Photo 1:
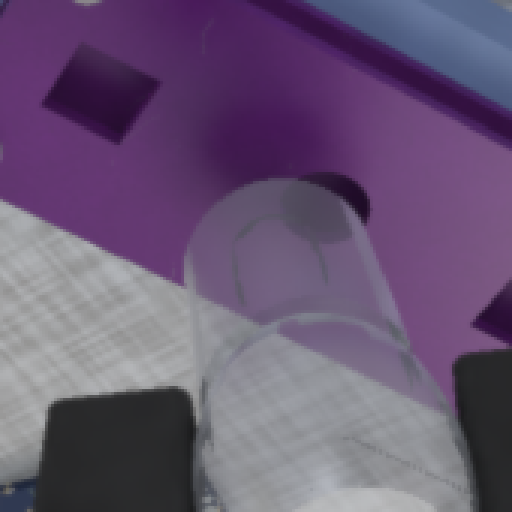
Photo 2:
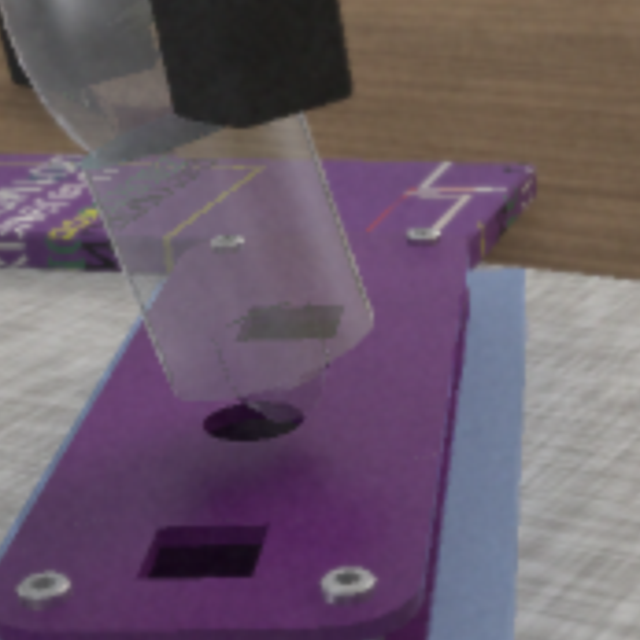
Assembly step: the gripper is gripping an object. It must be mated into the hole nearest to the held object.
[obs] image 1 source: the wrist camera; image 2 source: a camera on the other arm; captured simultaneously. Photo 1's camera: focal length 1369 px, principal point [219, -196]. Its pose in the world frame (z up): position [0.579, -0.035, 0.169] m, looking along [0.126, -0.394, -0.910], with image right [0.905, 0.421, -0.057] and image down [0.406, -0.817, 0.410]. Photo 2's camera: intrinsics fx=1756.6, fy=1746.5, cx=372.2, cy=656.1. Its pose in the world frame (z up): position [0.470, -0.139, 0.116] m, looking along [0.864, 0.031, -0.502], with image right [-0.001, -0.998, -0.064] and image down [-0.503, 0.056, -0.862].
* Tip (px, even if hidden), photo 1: [270, 237]
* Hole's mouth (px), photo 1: [325, 207]
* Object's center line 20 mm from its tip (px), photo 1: [298, 348]
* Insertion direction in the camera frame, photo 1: [0.06, -0.41, 0.91]
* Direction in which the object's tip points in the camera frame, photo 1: [-0.09, -0.20, 0.98]
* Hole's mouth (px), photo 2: [253, 421]
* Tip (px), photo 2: [294, 410]
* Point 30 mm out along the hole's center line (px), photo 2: [219, 99]
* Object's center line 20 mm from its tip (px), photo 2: [216, 204]
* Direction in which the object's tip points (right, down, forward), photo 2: [0.32, 0.84, 0.44]
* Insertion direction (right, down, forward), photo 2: [0.06, 0.86, 0.50]
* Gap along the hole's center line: 2.6 mm
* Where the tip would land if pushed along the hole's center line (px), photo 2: [297, 436]
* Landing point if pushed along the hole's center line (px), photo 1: [271, 221]
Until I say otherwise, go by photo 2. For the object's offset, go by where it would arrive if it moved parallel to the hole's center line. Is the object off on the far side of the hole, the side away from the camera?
No
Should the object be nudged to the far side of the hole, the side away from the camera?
Yes
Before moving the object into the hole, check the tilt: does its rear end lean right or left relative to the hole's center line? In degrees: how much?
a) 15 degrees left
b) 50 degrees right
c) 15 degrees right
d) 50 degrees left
a
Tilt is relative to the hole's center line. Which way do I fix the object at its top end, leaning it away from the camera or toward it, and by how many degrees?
Toward the camera, 4°
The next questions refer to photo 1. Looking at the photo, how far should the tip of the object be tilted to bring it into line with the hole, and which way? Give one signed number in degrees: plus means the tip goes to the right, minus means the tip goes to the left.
9°
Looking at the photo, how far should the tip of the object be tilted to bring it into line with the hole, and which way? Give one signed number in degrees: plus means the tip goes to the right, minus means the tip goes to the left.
9°
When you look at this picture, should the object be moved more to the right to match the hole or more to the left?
right
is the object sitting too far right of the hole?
no
